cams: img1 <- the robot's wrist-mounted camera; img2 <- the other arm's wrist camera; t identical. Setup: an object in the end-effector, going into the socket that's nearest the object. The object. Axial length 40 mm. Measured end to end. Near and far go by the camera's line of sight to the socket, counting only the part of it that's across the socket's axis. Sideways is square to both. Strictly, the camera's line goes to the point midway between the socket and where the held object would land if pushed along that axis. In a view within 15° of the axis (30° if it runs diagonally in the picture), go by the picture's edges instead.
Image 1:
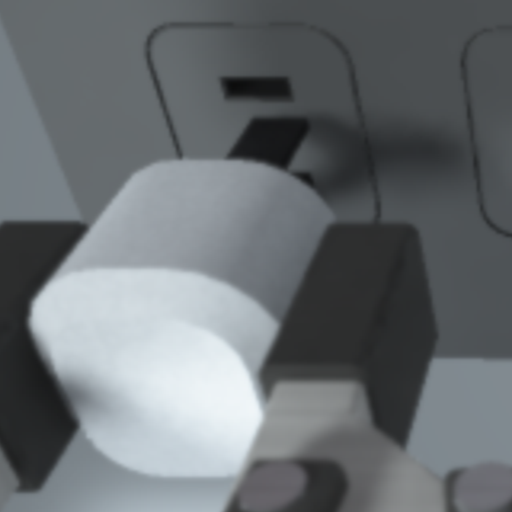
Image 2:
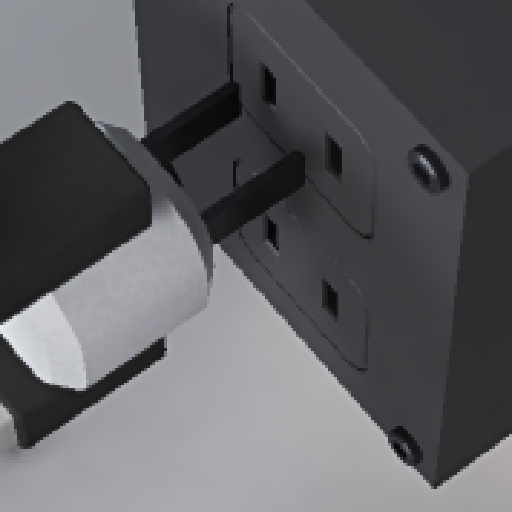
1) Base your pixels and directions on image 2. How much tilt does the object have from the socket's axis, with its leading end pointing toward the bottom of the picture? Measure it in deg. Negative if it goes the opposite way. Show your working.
Leading end at [270, 131]
10 mm back along its center line: [204, 174]
If it were straight, that would be at [204, 174]
The difference has a component of 0.0 px toward the bottom of the picture
At about 8.31 px/mm, that's 0.0 / 8.31 = 0.0 mm
Its back end leans asin(0.0 / 10) = 0° that way
Final answer: 0
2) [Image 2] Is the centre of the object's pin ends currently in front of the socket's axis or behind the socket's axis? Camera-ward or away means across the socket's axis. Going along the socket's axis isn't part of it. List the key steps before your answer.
Image 2: leading end at [270, 131], socket at [300, 122]
Image 1: leading end at [294, 168], socket at [269, 137]
Let g be the gap along the axis, d the offset away from image 2's camera, and s the offset downward in image 2
s ≈ -1.2 mm
In image 2 it looks 3.6 mm out along the axis: 0.94 g + 0.33 d = 3.6
In image 1 it looks 4.2 mm across the axis (right is positive): 0.98 d - 0.18 s = 4.2
Solving: g = 2.4 mm, d = 4.1 mm
Final answer: Behind
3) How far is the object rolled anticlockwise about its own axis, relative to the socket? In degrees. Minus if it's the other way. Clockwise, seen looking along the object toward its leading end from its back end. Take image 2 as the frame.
+1
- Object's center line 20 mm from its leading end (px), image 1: [238, 269]
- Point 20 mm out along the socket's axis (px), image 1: [209, 233]
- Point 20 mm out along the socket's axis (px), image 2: [167, 210]
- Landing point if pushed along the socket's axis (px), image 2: [286, 120]
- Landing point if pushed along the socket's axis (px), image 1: [300, 157]
